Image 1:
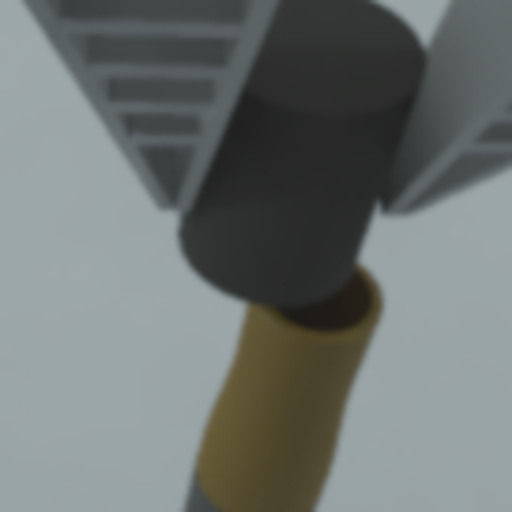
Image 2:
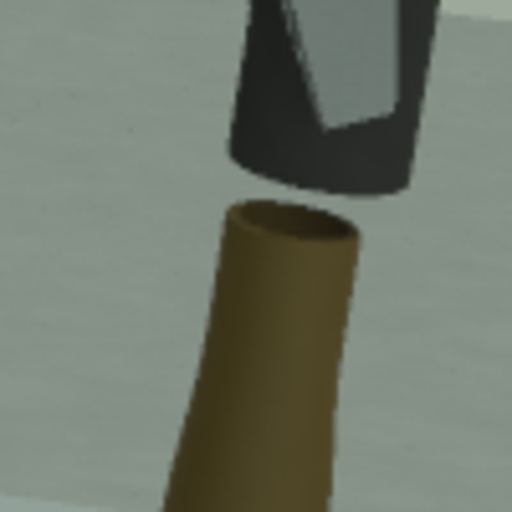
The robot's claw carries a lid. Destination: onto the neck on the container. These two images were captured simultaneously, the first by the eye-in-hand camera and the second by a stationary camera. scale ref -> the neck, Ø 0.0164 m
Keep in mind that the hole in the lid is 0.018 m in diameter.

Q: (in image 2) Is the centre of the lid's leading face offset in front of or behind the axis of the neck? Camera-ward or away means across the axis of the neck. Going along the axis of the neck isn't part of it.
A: behind
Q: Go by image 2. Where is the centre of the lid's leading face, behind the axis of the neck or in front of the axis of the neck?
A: behind
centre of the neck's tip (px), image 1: [318, 291]
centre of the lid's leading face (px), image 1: [266, 241]
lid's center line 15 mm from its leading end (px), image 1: [291, 147]
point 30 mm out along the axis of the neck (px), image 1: [382, 98]
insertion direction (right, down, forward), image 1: [-0.03, 0.61, 0.79]
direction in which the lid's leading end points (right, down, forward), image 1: [-0.03, 0.61, 0.79]
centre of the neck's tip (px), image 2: [294, 220]
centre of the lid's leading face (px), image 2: [317, 168]
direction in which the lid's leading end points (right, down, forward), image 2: [-0.15, 0.98, 0.10]
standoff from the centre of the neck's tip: 4.7 mm
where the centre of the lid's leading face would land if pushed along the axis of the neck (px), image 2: [311, 206]
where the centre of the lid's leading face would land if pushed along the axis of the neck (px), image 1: [260, 267]
